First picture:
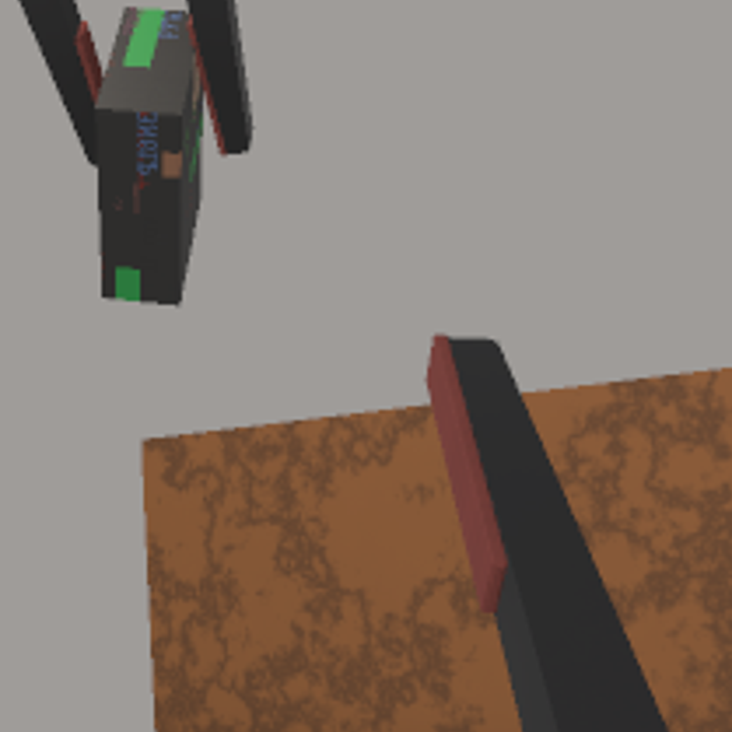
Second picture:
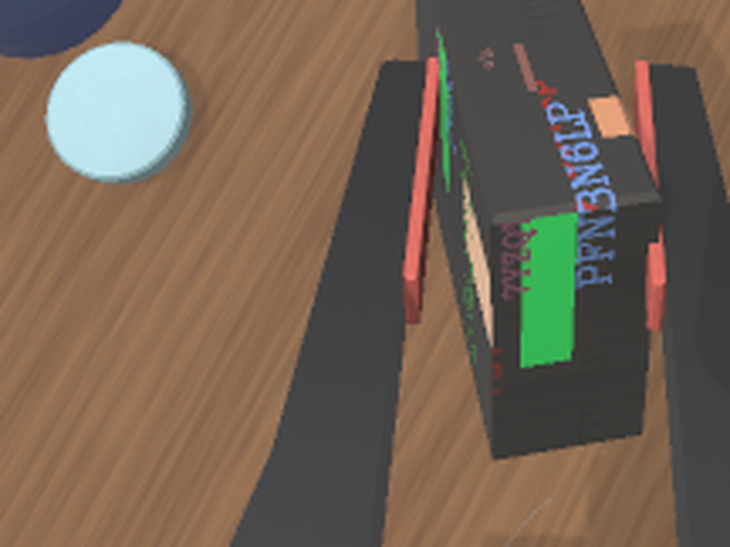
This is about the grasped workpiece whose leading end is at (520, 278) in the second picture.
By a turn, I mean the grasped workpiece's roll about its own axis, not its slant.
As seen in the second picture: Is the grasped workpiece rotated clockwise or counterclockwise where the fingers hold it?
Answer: Counterclockwise
